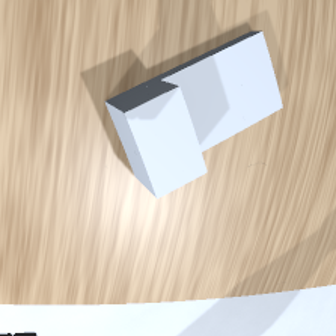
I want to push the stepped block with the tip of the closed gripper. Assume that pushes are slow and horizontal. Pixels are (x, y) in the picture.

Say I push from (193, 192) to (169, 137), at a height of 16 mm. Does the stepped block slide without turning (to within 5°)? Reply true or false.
false

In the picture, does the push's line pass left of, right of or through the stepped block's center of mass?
Left of it

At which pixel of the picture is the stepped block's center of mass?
(186, 116)

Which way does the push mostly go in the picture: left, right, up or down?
up
